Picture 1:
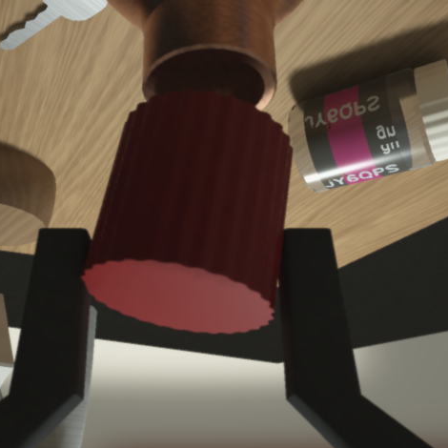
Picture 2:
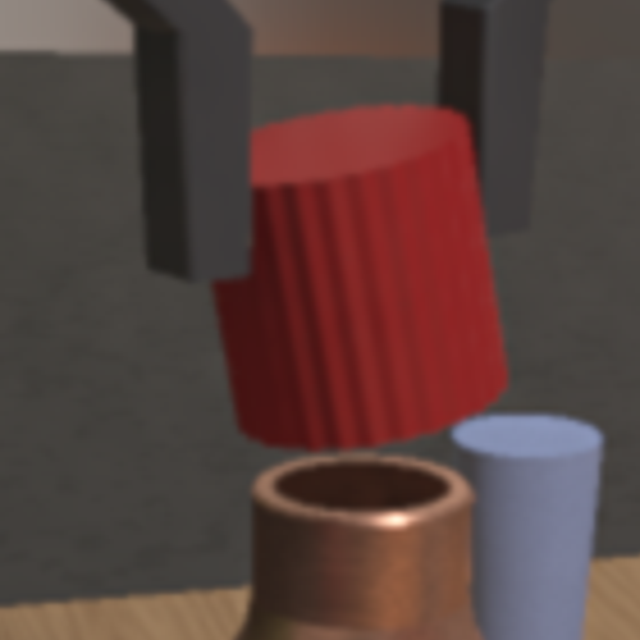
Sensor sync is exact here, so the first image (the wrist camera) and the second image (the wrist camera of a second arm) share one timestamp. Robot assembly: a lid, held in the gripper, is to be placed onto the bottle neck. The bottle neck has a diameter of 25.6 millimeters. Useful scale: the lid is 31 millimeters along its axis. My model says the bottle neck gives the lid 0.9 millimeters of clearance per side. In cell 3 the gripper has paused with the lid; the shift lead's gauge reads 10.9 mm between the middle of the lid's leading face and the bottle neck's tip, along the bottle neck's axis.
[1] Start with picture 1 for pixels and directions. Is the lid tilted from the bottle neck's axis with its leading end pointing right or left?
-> Right

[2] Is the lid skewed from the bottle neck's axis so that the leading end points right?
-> Yes

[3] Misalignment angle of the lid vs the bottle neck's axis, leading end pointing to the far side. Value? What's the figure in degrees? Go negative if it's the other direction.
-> 4

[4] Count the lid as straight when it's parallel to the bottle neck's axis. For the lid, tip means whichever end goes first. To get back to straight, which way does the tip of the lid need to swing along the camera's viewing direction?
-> Toward the camera

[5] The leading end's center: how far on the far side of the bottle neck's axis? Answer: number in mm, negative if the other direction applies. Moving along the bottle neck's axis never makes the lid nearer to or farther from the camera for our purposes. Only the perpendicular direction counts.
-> 2.0

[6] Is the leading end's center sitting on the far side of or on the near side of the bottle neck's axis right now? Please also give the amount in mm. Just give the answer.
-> 2.0 mm to the far side
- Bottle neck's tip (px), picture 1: [209, 91]
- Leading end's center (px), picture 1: [207, 147]
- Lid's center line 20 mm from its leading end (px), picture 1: [188, 242]
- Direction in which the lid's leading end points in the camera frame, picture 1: [0.18, -0.88, 0.44]
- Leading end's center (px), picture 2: [372, 399]
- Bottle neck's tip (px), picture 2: [362, 485]
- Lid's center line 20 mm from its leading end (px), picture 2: [343, 234]
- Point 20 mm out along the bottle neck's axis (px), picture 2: [365, 318]
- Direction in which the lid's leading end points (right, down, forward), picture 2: [0.15, 0.96, 0.24]
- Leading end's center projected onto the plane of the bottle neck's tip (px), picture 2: [370, 490]
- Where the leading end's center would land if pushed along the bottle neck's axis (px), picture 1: [206, 98]
